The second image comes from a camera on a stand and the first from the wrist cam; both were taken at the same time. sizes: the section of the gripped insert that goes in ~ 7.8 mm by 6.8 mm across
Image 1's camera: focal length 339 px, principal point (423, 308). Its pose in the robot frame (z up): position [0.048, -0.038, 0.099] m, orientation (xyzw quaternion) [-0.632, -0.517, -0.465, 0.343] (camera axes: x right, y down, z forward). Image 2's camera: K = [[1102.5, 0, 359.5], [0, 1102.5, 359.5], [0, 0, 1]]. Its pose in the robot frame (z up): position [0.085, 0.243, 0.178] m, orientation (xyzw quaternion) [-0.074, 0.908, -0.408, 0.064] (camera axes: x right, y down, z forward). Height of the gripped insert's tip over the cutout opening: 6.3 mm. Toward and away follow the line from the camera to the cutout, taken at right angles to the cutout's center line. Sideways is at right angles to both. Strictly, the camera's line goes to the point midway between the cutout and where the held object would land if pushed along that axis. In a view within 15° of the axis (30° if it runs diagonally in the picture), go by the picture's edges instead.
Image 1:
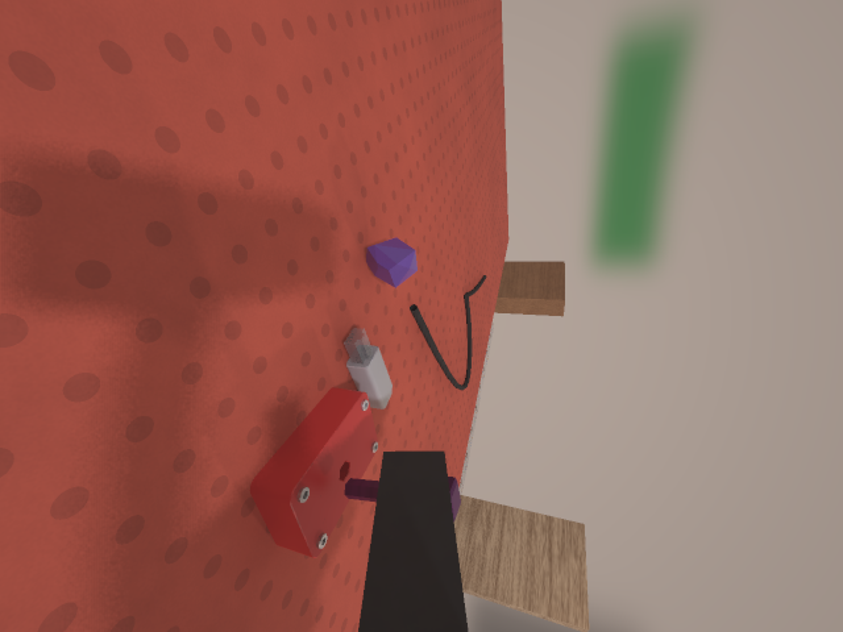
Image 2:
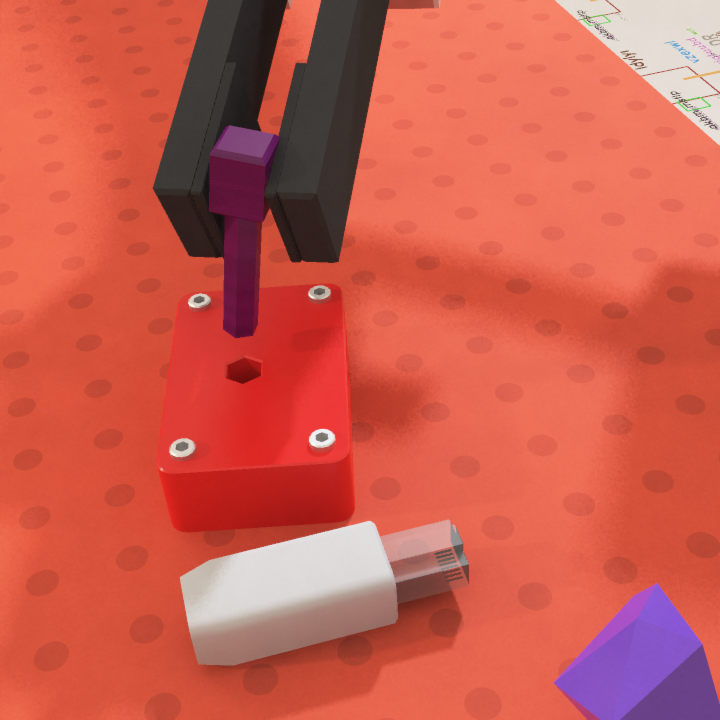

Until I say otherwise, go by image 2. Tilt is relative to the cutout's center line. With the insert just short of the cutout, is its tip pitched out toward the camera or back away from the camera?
Back away from the camera
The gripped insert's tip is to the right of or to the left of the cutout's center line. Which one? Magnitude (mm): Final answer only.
Right, 0.9 mm
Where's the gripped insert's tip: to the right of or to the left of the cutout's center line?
Right
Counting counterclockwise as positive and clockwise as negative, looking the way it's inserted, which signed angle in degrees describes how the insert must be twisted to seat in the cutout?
14°
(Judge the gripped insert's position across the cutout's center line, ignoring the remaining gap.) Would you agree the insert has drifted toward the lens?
No
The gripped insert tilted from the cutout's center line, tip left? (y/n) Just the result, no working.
Yes
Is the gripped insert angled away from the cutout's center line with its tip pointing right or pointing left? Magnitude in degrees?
Left, 8°
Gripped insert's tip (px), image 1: (349, 488)
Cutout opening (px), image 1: (345, 471)
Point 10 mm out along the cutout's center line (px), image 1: (364, 475)
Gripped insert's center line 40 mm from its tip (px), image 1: (438, 498)
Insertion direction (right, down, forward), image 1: [-0.94, -0.05, 0.33]
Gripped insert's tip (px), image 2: (240, 327)
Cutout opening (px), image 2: (243, 369)
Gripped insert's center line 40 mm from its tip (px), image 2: (244, 173)
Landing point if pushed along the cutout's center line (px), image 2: (244, 348)
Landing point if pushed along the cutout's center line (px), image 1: (336, 485)
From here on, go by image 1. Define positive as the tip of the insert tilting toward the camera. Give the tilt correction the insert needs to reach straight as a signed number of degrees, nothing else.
6
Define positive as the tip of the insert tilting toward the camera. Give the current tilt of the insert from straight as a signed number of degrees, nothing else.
-6
